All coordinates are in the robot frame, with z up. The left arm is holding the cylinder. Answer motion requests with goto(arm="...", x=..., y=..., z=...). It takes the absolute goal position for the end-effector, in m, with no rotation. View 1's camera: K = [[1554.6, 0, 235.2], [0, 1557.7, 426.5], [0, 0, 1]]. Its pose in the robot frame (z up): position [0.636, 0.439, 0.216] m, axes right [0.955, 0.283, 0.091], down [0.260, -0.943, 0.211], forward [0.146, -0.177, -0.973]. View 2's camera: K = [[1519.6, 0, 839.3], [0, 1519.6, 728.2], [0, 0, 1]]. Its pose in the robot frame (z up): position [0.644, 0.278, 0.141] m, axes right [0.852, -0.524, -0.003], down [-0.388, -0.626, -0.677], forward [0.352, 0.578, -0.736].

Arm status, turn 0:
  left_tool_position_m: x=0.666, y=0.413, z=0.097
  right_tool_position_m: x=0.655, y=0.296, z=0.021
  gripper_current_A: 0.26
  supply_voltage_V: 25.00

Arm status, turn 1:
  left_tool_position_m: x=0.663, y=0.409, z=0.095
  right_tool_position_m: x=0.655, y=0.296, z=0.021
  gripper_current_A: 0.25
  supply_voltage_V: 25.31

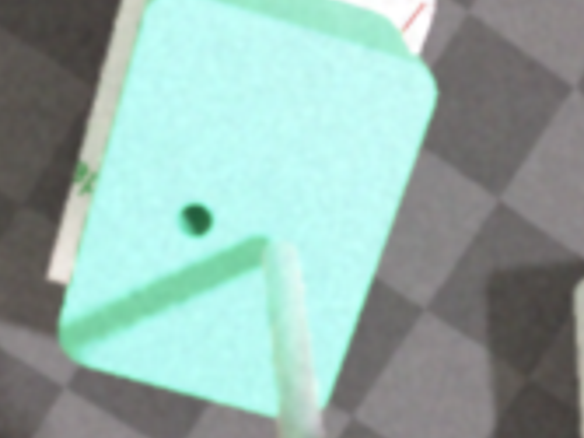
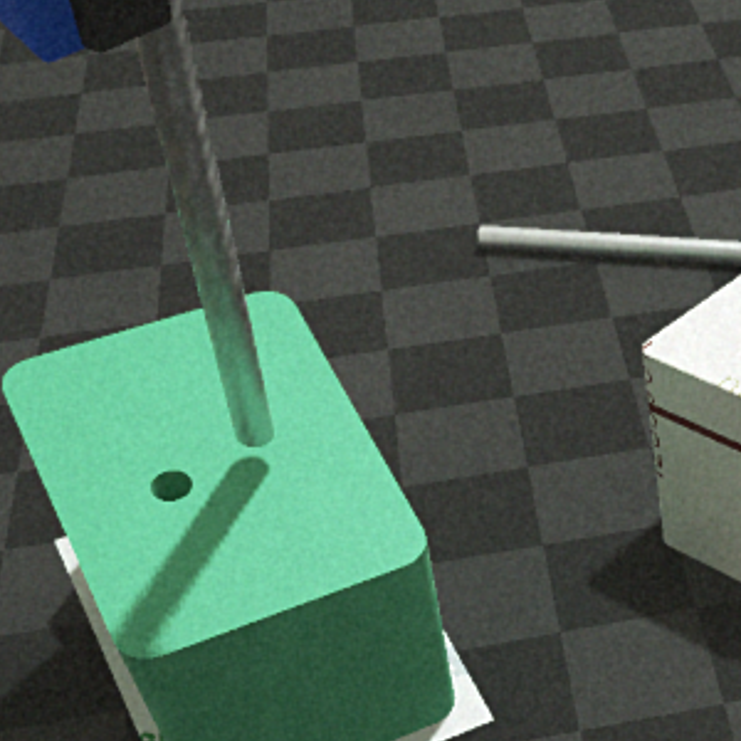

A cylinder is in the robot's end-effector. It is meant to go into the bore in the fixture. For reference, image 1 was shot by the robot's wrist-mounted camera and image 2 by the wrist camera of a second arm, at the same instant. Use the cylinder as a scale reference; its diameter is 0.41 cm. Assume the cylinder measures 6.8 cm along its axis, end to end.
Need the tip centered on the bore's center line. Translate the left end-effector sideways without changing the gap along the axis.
goto(arm="left", x=0.653, y=0.409, z=0.095)
